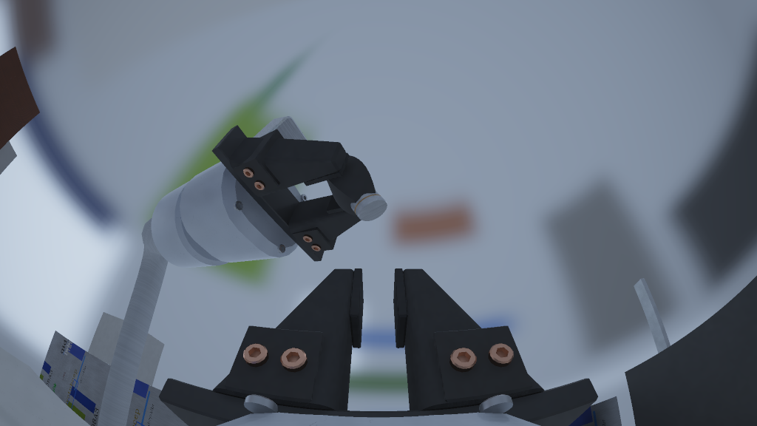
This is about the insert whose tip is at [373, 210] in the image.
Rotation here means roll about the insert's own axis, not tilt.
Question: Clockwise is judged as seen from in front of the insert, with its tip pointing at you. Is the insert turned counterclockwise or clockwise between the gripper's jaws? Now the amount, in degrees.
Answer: 11.5° clockwise
